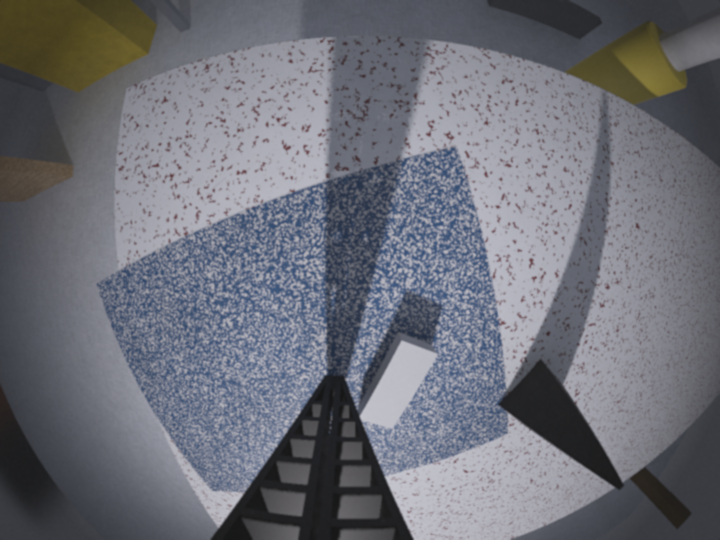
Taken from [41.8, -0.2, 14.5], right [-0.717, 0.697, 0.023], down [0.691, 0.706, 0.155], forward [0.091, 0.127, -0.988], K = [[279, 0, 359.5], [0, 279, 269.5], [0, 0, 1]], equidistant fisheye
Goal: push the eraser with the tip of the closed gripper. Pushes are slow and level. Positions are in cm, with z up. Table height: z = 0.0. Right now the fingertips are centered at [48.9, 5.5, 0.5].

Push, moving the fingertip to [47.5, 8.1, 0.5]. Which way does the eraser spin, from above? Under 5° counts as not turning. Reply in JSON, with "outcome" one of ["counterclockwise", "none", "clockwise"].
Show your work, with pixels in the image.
The push goes from [334, 386] to [383, 398].
In the image, it goes mostly right.
The center of mass is at [395, 383].
The push's line passes below the center of mass.
Pushing right, below the center of mass, turns it counterclockwise.
Answer: {"outcome": "counterclockwise"}

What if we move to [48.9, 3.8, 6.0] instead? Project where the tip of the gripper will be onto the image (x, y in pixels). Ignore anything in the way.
[297, 432]

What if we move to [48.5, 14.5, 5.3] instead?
[450, 503]
